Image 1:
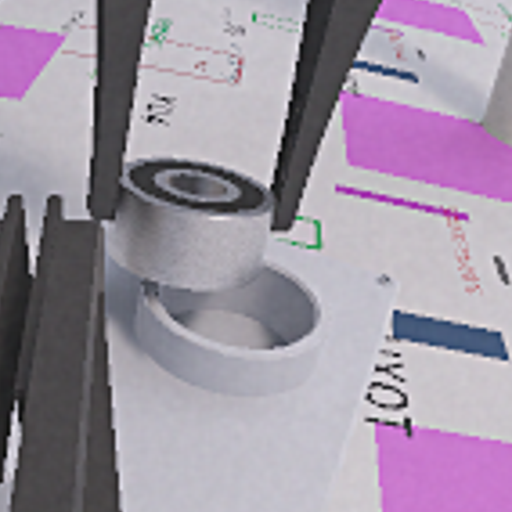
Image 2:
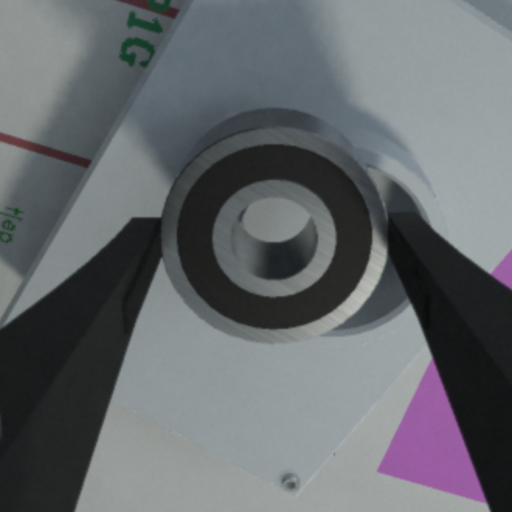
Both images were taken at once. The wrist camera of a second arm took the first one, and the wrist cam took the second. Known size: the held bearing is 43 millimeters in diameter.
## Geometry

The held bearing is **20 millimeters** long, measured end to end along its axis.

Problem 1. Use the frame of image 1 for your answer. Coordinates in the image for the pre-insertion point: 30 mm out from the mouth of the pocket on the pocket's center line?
[261, 199]

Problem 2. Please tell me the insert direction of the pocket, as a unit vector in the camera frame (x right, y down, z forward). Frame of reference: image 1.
[-0.19, 0.81, 0.56]

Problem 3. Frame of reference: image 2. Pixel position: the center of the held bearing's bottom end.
[273, 206]

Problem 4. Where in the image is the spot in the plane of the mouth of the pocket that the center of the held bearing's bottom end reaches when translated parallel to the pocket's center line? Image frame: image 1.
[181, 267]

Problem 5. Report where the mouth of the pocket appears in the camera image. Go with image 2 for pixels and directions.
[331, 252]

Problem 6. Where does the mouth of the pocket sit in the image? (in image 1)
[238, 296]

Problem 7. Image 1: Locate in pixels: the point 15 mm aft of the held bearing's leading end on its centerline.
[193, 203]

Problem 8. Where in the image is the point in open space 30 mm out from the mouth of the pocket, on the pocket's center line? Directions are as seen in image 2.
[339, 331]

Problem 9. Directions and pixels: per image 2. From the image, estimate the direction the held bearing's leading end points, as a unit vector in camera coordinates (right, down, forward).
[0.02, -0.21, 0.98]

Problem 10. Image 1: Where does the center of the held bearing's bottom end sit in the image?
[183, 254]

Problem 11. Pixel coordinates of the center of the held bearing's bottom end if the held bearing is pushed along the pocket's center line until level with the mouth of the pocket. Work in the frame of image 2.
[274, 197]

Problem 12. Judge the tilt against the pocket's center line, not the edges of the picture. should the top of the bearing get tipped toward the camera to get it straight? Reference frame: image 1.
yes

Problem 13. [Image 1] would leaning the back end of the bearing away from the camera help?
no

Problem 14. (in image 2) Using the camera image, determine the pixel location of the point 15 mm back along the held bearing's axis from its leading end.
[274, 230]

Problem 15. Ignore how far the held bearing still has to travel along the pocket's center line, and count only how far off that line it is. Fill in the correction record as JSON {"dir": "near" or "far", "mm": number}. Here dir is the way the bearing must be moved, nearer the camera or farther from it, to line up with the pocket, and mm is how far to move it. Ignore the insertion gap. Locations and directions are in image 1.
{"dir": "near", "mm": 8}
